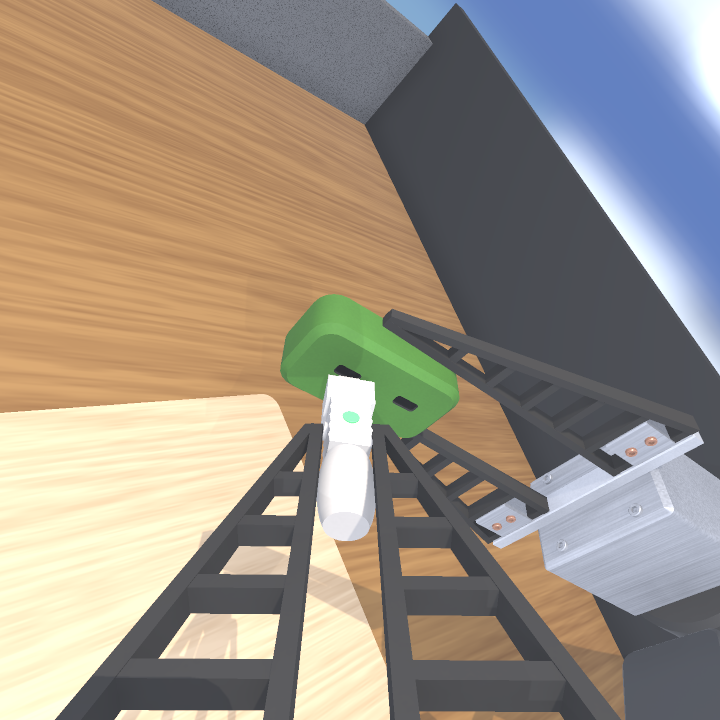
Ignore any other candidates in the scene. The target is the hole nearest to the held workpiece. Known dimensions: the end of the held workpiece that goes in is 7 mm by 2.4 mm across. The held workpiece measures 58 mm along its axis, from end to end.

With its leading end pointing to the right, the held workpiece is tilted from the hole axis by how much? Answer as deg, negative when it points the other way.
-1

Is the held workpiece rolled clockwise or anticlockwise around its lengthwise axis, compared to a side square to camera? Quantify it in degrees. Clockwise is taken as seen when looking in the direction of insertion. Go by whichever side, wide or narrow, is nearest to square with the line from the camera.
10° clockwise

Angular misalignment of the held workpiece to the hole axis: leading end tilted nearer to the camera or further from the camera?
Further

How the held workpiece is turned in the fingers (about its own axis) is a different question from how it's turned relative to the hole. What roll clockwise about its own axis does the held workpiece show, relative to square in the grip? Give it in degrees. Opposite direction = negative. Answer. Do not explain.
10

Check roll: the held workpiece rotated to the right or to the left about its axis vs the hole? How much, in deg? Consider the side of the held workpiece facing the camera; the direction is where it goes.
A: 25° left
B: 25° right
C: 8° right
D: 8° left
A

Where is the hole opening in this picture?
(347, 373)

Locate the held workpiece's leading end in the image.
(348, 380)

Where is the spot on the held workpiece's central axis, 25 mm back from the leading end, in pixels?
(347, 431)

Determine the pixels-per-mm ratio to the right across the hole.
3.2

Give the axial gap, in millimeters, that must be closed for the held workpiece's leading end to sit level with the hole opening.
3.2 mm

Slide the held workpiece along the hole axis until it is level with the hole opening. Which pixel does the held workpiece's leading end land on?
(348, 372)
